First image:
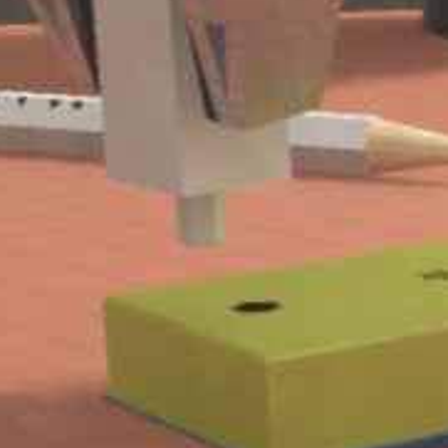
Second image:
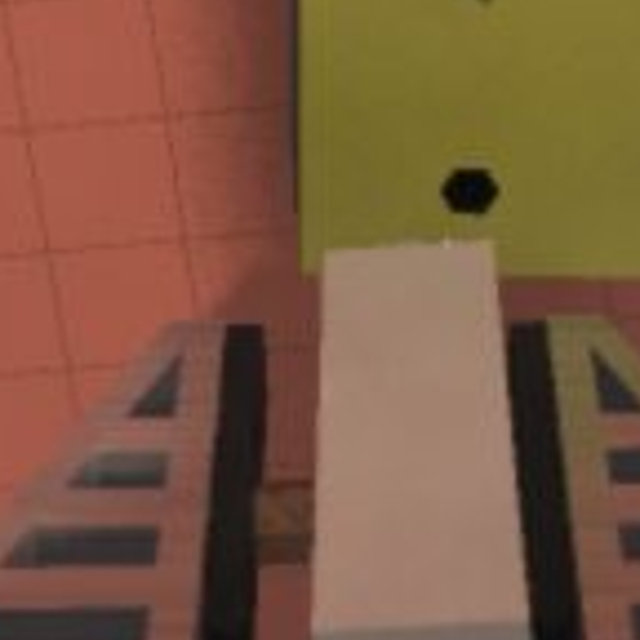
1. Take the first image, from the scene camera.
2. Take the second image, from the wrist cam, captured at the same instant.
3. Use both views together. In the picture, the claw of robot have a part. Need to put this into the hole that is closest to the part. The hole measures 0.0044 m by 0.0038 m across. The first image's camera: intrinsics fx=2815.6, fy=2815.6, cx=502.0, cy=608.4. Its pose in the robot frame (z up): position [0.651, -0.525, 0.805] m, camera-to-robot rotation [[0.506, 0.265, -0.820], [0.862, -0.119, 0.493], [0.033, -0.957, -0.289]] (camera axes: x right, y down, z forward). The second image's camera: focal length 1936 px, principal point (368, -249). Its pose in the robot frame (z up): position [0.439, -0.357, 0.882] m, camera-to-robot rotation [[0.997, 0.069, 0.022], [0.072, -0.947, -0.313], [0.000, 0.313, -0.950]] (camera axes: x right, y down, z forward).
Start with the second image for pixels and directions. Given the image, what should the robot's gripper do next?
Turn the part 5° clockwise, as seen from its back end. Shift the part 4.3 mm to the right and 1.9 mm toward the viewer. Then slide it straight in.
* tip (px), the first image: (203, 244)
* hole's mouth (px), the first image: (256, 307)
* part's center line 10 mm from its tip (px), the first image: (194, 118)
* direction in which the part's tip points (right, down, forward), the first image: [0.03, 0.94, 0.33]
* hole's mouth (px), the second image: (469, 191)
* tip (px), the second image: (411, 259)
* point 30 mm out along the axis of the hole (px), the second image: (494, 509)
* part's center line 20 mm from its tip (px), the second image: (418, 471)
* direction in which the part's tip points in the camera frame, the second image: [0.00, -0.39, 0.92]
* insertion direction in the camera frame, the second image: [0.00, -0.39, 0.92]
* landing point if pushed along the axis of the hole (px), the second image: (410, 217)
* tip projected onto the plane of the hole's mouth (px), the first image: (207, 302)

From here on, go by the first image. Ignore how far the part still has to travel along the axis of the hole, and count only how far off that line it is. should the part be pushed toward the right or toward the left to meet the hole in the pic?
toward the right

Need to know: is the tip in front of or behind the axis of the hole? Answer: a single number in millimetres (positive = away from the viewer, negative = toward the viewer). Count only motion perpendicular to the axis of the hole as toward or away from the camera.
+2.6
